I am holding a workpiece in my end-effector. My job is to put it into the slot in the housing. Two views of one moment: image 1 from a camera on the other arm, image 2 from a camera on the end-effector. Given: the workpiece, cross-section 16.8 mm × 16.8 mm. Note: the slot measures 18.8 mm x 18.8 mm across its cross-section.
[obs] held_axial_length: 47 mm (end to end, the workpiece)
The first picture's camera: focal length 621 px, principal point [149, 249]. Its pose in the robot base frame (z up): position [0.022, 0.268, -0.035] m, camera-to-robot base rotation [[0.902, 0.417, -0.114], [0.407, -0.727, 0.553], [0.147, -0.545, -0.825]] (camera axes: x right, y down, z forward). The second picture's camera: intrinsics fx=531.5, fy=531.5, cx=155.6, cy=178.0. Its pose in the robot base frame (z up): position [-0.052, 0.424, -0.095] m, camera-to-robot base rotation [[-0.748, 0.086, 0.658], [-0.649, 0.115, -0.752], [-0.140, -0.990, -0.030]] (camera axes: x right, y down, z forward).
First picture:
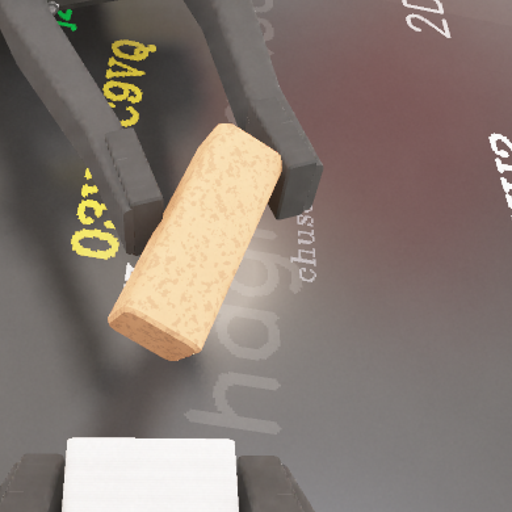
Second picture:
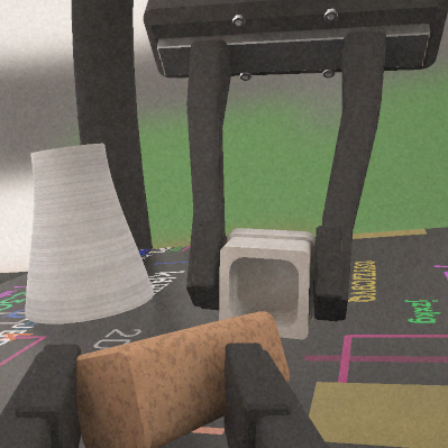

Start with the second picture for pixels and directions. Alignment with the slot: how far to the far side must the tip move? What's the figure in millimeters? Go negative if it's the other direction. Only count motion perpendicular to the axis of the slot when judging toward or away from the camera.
-7

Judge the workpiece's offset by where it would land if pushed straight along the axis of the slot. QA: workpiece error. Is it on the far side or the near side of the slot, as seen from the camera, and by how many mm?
Far side, 7 mm

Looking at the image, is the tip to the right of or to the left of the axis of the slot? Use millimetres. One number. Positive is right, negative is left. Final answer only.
+2

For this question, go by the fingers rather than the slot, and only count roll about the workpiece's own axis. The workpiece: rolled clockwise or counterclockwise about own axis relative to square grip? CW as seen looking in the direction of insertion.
counterclockwise

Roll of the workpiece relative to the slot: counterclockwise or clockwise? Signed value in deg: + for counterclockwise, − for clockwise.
+21

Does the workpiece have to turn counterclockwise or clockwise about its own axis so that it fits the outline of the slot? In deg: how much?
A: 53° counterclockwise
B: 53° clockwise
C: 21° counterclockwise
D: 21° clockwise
D

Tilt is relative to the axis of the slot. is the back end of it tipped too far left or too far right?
left

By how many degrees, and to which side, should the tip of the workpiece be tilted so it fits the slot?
25° to the left
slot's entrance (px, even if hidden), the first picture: [150, 459]
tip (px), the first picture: [150, 338]
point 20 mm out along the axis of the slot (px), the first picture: [151, 343]
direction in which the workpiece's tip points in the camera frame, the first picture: [-0.43, 0.81, -0.40]
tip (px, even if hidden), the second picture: [252, 351]
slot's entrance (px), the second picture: [263, 292]
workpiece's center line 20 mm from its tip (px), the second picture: [201, 369]
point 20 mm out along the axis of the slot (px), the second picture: [254, 313]
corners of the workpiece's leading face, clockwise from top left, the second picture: [218, 323], [271, 312], [290, 382], [234, 388]
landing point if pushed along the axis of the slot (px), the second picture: [263, 319]
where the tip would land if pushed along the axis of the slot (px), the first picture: [149, 471]

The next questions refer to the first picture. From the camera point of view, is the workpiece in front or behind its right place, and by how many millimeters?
Behind, 7 mm

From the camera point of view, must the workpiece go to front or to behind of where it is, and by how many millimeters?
To front, 7 mm
